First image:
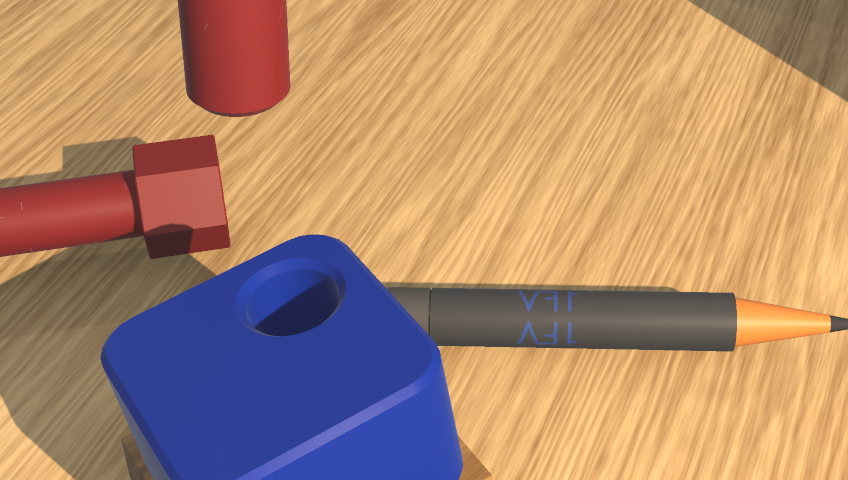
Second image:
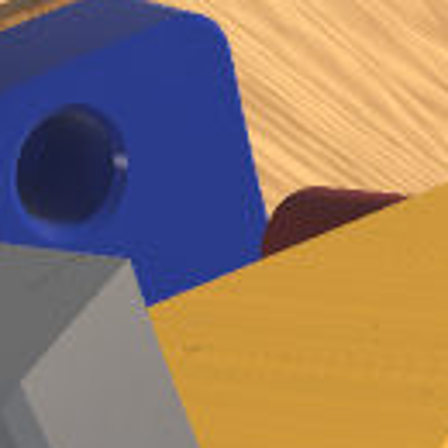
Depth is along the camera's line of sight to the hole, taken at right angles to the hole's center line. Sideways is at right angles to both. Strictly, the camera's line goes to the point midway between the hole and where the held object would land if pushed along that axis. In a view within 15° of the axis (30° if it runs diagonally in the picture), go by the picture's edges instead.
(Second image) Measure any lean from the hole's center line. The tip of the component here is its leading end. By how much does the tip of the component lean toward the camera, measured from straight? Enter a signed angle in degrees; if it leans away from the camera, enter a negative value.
-8°

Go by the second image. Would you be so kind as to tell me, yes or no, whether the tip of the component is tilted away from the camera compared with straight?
Yes

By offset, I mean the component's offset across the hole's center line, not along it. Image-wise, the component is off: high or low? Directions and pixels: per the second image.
High

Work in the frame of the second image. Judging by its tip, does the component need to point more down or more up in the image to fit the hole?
up

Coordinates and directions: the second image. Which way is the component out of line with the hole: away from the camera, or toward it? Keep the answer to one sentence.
It is out of line away from the camera.

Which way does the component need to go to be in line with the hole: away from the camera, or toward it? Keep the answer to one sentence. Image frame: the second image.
It needs to go toward the camera.

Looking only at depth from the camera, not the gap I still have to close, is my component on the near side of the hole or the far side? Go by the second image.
It's on the far side.
